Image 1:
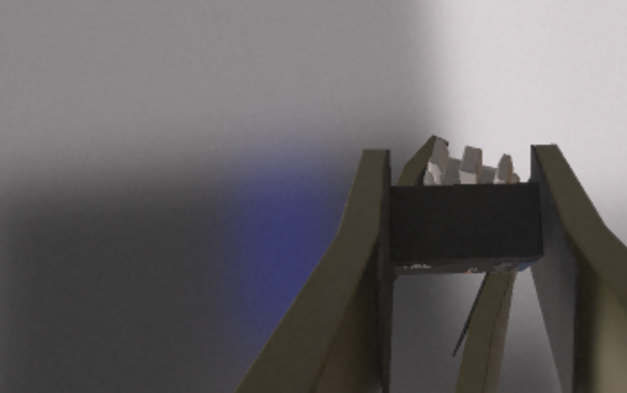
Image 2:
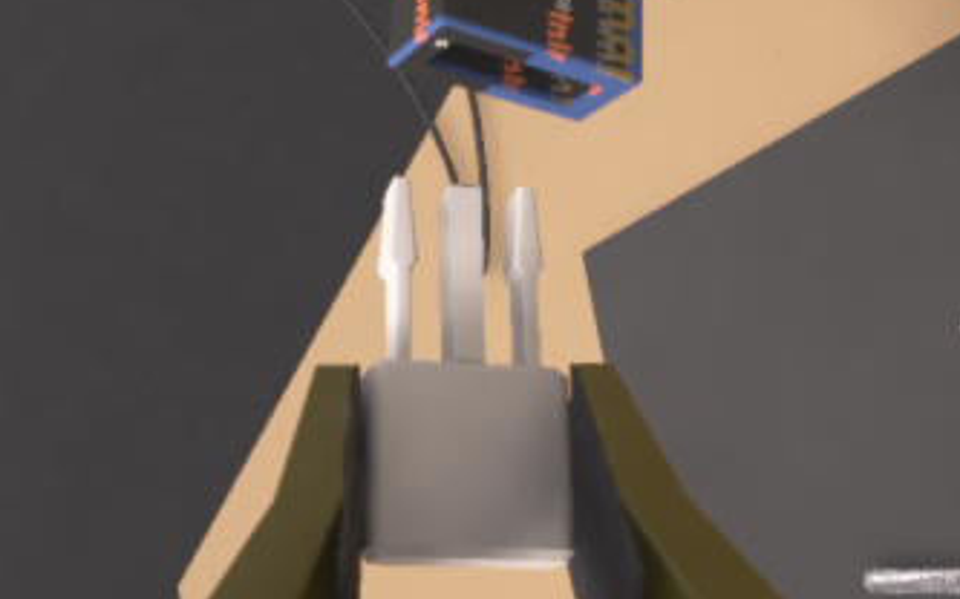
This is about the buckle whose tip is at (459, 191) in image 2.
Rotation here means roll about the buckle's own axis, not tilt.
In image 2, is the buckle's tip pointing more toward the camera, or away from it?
away
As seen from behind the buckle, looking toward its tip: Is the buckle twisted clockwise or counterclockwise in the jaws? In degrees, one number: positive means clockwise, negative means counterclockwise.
11
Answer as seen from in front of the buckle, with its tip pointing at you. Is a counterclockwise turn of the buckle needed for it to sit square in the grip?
no
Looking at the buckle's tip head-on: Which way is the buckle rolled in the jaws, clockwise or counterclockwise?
counterclockwise
